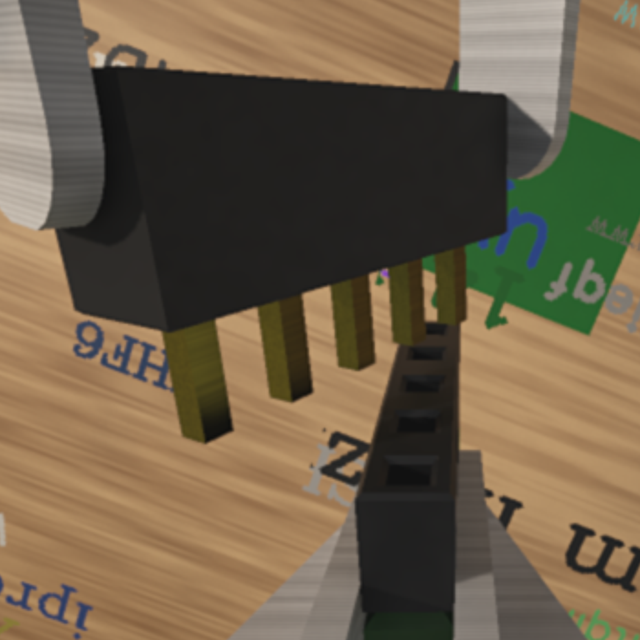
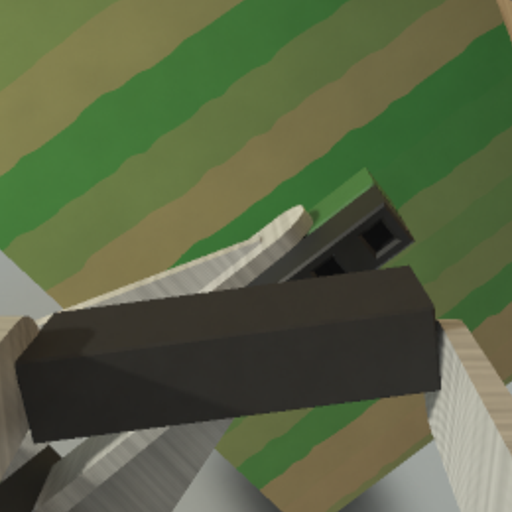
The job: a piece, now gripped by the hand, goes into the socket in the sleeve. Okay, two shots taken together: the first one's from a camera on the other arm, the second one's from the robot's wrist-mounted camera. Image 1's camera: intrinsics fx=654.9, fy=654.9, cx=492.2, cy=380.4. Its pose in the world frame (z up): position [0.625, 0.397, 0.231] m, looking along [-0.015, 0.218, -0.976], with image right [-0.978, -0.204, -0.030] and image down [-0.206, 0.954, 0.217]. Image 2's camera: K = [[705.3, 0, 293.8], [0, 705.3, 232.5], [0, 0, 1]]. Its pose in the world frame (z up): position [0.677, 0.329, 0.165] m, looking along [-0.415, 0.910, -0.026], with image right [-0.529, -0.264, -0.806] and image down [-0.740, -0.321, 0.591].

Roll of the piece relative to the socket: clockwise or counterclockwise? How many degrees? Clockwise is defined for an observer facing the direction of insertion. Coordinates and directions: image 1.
Clockwise, 31°
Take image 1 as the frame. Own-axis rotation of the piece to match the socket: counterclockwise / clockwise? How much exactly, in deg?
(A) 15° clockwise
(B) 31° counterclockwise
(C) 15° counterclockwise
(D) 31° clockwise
B
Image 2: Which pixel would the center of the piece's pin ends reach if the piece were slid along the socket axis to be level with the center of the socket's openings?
(242, 289)
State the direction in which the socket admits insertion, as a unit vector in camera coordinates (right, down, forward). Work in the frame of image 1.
[-0.02, 0.92, 0.39]
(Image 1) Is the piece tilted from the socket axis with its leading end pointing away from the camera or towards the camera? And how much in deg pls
Towards, 2°
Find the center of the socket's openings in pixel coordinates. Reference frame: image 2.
(283, 309)
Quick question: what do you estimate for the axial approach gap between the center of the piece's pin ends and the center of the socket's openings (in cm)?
0.27 cm
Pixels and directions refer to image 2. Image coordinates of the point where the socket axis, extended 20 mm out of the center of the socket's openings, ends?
(284, 384)
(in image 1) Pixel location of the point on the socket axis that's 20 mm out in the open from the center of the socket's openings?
(418, 163)
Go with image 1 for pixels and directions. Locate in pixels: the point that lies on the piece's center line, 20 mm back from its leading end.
(336, 127)
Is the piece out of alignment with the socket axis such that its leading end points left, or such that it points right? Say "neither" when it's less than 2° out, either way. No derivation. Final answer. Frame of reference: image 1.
neither
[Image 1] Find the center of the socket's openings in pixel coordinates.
(422, 383)
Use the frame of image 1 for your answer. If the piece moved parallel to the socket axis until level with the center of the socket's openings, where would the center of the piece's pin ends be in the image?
(358, 392)
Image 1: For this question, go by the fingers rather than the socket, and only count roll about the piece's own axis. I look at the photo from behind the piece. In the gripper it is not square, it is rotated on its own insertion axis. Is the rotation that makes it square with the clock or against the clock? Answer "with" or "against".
with
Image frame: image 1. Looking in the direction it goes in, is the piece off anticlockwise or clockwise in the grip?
anticlockwise
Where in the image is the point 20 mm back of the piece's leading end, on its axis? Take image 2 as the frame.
(231, 364)
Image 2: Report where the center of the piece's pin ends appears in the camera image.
(241, 297)
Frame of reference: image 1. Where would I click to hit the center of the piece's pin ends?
(357, 365)
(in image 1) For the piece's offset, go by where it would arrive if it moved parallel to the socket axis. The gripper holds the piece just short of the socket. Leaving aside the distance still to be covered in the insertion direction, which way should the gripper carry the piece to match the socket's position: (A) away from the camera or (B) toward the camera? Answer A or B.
A
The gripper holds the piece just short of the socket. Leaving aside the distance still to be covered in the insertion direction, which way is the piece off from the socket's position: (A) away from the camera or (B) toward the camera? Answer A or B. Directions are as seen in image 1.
B
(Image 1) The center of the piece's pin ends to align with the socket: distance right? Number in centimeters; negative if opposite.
+0.59
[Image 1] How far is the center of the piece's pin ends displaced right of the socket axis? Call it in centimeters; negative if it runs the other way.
-0.59
